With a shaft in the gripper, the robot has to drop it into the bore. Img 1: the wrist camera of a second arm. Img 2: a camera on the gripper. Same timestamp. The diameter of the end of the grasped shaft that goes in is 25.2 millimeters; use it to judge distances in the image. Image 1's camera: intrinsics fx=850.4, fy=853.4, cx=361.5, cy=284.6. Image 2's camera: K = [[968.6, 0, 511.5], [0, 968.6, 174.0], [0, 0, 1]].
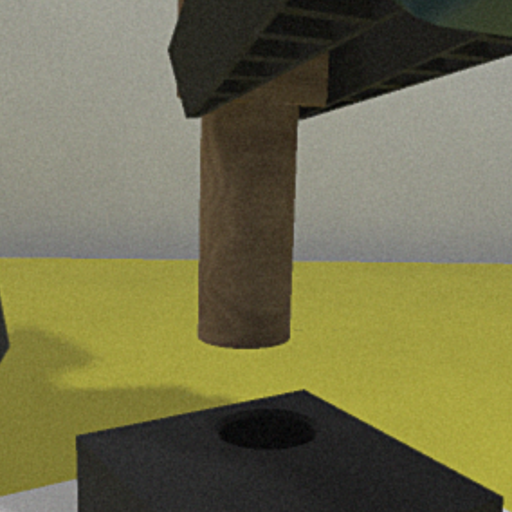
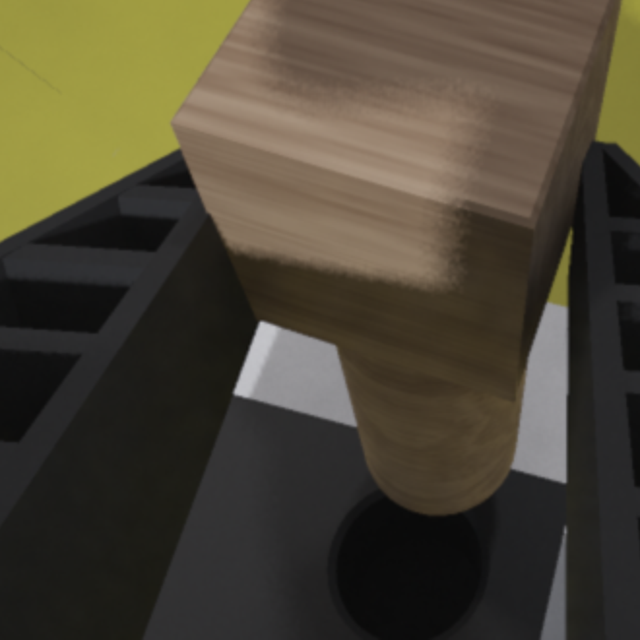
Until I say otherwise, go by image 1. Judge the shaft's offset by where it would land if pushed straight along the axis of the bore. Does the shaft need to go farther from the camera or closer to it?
Closer to the camera, by 14.8 mm.

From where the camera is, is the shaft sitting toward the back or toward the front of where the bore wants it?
back
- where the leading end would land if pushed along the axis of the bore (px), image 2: (444, 474)
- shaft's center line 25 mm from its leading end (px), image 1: (246, 246)

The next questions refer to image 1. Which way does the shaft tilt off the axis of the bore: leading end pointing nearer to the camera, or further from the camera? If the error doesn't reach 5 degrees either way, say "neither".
neither

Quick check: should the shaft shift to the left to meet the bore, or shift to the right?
It should shift to the right.

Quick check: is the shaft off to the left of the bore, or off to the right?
It's off to the left.
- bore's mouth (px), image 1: (267, 428)
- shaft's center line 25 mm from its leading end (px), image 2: (437, 378)
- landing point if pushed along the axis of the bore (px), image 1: (242, 407)
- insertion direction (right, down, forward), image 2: [-0.03, 0.56, 0.83]
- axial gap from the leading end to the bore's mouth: 20.8 mm
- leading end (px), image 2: (440, 436)
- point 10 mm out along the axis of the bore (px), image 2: (404, 549)
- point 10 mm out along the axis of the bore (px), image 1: (268, 392)
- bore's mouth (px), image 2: (408, 562)
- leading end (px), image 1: (244, 336)

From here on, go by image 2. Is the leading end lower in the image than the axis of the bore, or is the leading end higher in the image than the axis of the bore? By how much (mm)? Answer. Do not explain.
higher, 15.3 mm

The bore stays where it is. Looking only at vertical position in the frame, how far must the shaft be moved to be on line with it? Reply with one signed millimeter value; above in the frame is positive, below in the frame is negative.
-15.3 mm
